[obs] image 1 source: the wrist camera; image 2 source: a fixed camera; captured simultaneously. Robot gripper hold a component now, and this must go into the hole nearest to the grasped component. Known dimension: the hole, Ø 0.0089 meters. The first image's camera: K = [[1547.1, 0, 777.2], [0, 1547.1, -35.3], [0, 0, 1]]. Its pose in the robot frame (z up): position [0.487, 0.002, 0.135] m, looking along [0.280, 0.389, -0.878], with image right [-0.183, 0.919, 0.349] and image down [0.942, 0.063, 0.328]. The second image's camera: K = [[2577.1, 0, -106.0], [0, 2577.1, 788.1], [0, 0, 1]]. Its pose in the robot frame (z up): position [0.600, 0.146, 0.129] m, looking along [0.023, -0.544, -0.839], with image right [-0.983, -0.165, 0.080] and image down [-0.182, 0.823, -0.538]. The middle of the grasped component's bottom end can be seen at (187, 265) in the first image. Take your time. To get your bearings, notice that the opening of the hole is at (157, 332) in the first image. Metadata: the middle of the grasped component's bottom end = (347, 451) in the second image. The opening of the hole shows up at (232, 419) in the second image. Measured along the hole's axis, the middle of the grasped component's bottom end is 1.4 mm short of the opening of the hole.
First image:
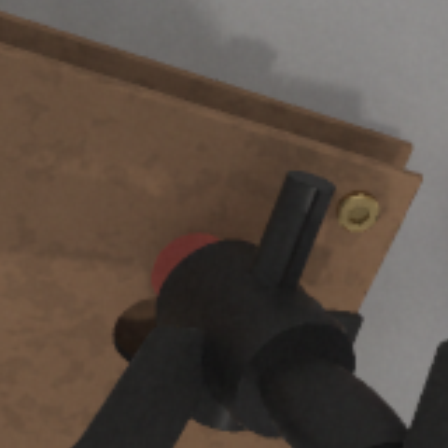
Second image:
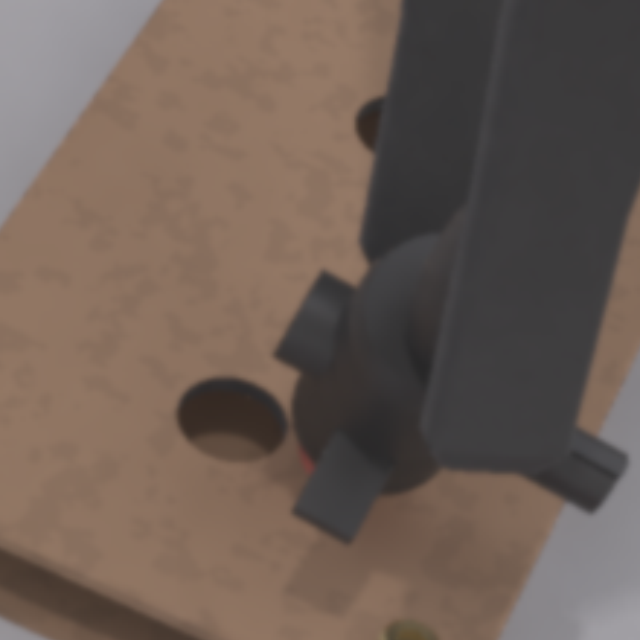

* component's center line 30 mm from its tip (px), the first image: (311, 395)
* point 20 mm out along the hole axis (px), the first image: (156, 443)
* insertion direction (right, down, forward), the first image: [-0.35, -0.33, 0.88]
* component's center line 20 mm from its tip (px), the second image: (421, 354)
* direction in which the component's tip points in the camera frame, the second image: [-0.09, 0.21, 0.97]
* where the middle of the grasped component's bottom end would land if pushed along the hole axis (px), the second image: (343, 462)
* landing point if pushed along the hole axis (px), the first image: (186, 258)
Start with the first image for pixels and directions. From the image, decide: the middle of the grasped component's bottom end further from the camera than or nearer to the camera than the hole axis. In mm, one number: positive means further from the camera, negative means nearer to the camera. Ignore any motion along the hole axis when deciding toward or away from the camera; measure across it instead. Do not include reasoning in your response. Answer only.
-8.8
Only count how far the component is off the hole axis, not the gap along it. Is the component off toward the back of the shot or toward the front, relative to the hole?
Toward the front
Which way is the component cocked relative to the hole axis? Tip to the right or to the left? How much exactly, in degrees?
left, 20 degrees
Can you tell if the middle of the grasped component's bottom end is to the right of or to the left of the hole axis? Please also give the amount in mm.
right, 3.1 mm
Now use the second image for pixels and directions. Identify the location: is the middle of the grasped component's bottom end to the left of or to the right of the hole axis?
right
